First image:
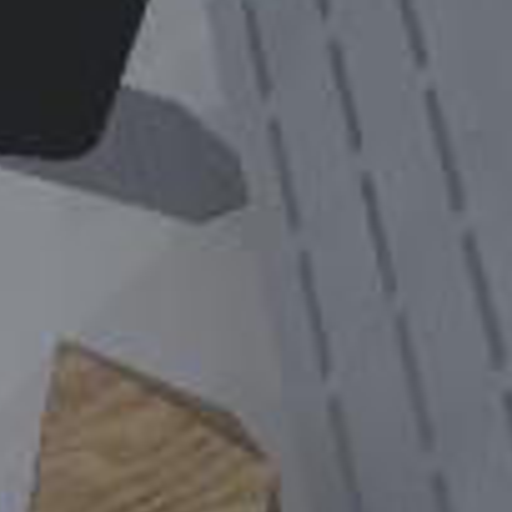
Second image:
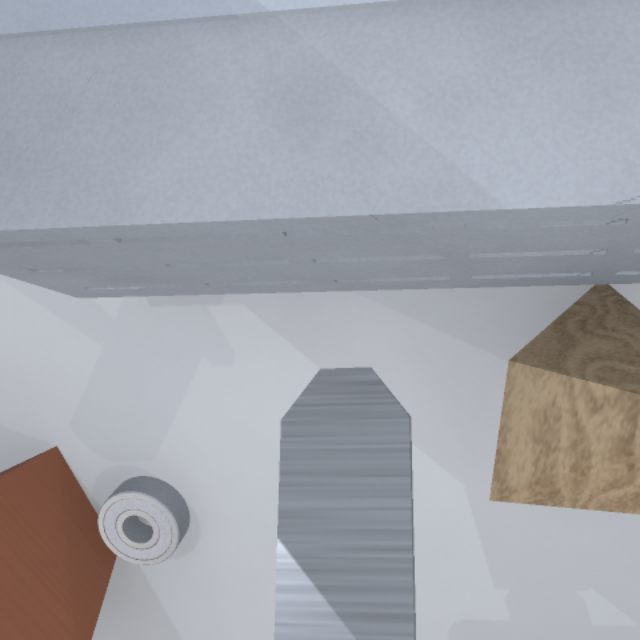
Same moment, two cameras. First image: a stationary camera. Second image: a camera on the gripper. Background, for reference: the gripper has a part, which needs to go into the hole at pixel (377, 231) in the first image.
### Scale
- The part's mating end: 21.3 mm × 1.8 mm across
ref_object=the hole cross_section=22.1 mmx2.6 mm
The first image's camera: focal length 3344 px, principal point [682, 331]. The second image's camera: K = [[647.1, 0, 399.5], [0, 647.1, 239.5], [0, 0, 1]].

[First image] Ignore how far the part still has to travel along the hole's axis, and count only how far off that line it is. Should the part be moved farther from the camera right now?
No

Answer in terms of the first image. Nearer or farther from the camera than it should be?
farther

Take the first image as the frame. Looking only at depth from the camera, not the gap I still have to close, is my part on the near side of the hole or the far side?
It's on the far side.

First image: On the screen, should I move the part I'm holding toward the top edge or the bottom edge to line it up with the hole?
bottom

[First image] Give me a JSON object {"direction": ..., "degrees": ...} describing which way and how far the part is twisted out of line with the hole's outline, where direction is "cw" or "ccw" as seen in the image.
{"direction": "ccw", "degrees": 2}

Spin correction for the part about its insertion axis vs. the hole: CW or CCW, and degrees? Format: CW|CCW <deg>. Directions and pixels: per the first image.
CW 2
